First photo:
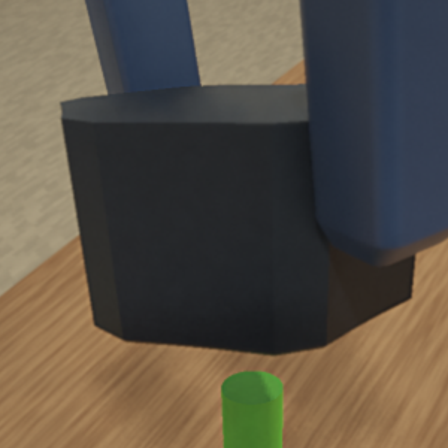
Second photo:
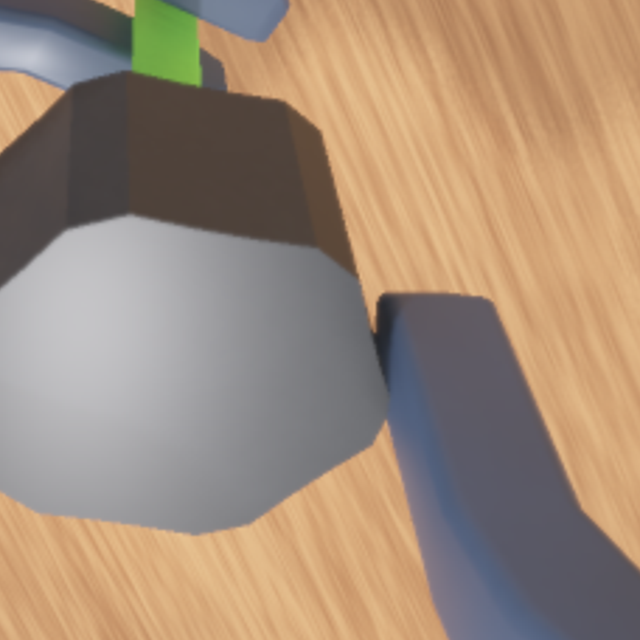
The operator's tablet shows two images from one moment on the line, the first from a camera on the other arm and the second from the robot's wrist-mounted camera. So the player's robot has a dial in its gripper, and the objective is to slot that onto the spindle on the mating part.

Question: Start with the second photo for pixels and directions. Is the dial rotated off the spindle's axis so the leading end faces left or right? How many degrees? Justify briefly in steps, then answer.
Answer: Leading end at (157, 230)
10 mm back along its center line: (163, 339)
If it were straight, that would be at (157, 339)
The difference has a component of 6.0 px right
At about 16.32 px/mm, that's 6.0 / 16.32 = 0.4 mm
Its back end leans asin(0.4 / 10) = 2° that way, so its leading end points left
=> 2° left
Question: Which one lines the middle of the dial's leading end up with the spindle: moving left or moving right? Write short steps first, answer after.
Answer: Leading end at (157, 230), spindle at (166, 144)
Gap along the axis ≈ 10.9 mm
Pushed straight on, it lands at (157, 134)
Its miss has a component of 8.7 px left
Scale that way ≈ 13.01 px/mm
Offset = 8.7 / 13.01 = 0.7 mm
=> right
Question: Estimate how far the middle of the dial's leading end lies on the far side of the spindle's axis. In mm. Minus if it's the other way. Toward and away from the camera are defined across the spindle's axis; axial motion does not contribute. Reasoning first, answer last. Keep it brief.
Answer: The second photo: leading end at (157, 230), spindle at (166, 144)
The first photo: leading end at (245, 282), spindle at (252, 386)
Let g be the gap along the axis, d the offset away from the second photo's camera, and s the offset to the right in the second photo
s ≈ -0.7 mm
In the second photo it looks 5.8 mm out along the axis: 0.6 g + 0.8 d = 5.8
In the first photo it looks -0.5 mm across the axis (right is positive): 0.87 d - 0.5 s = -0.5
Solving: g = 11.0 mm, d = -1.0 mm
=> -1.0
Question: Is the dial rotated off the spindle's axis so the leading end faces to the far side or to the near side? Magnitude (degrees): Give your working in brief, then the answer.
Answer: If it were straight, the dial would be seen about 41° from end-on
It's seen about 41° from end-on
Its back end leans 41 - 41 = 0°
=> 0°
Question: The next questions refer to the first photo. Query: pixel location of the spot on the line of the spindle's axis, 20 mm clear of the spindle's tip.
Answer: (249, 167)
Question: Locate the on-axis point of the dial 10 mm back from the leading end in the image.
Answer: (240, 157)
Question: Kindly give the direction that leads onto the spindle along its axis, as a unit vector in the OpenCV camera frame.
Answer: [0.01, 0.88, 0.48]
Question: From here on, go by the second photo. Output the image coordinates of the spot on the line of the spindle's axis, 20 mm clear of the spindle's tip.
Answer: (168, 338)
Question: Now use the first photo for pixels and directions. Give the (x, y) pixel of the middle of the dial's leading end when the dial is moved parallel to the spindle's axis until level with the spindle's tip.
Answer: (247, 393)
